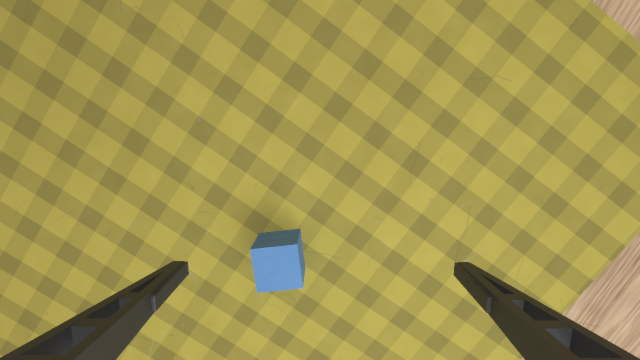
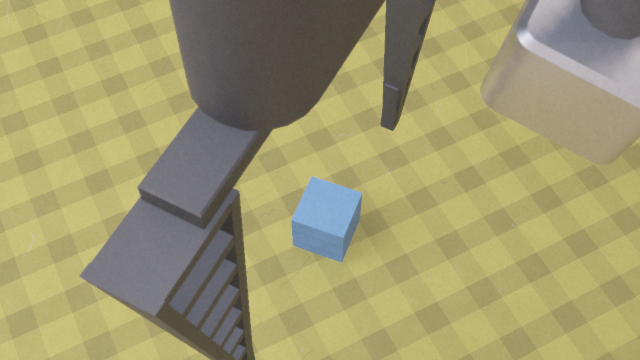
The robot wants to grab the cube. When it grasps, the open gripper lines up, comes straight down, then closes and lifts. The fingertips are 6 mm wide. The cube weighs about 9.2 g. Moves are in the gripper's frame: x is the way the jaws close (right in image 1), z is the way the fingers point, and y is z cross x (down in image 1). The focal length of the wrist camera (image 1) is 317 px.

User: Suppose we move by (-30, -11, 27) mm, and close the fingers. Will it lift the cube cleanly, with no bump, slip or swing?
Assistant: No.

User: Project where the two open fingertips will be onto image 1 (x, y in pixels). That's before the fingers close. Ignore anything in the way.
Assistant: (147, 221) and (368, 221)

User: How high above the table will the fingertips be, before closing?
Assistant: 12 mm
